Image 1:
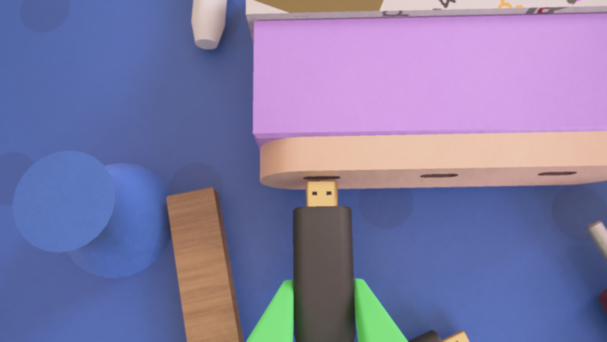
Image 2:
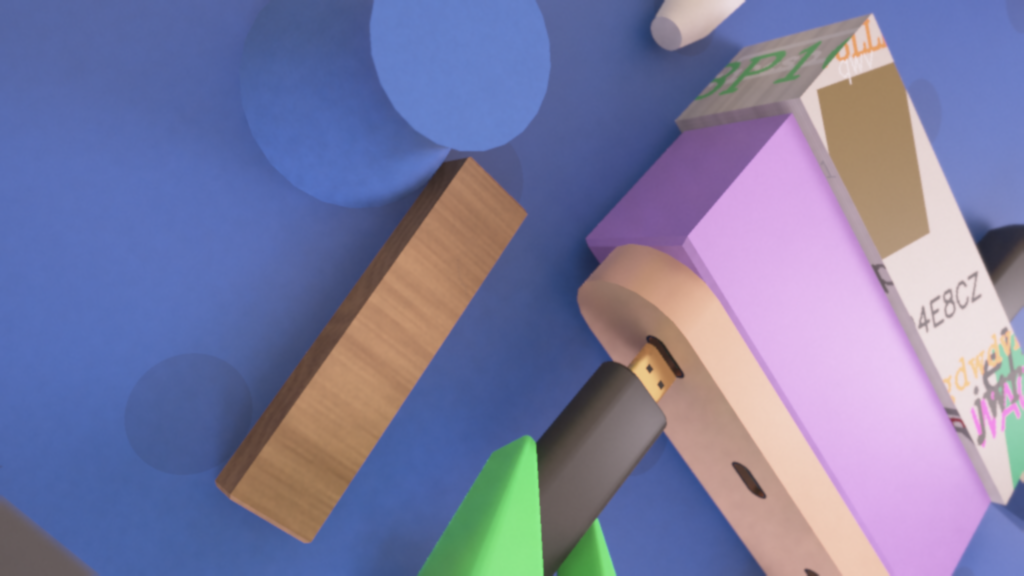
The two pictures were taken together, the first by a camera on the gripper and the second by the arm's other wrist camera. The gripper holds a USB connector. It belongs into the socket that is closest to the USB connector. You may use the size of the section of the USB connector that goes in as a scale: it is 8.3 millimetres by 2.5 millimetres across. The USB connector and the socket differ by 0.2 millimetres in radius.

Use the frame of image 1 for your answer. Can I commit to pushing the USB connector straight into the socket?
Yes. It's lined up and straight, so guide it straight in.

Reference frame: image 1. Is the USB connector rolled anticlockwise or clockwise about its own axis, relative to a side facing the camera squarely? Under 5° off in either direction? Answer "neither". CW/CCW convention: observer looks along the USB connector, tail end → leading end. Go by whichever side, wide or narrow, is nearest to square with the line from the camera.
neither
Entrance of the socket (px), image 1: (321, 177)
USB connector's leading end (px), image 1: (321, 181)
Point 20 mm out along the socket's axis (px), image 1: (323, 255)
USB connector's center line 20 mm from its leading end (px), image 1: (323, 259)
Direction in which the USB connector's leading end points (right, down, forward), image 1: [-0.01, -0.97, 0.23]
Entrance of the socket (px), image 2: (665, 357)
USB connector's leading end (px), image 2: (661, 361)
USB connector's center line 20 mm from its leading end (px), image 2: (586, 455)
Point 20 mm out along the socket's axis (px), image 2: (590, 450)
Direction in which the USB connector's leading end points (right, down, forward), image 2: [0.63, -0.67, 0.39]
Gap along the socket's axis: 1.0 mm
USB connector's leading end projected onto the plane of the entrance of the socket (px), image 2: (665, 356)
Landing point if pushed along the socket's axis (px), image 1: (321, 177)

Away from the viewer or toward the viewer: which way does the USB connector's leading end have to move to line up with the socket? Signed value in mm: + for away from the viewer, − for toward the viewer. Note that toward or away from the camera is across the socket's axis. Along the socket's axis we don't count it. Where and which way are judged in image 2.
+0.1
